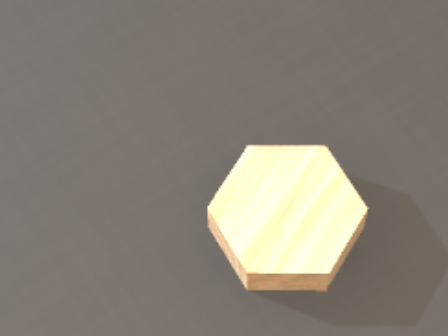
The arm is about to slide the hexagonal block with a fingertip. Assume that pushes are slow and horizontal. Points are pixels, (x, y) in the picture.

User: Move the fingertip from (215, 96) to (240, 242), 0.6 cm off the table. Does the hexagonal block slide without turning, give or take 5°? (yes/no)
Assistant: no
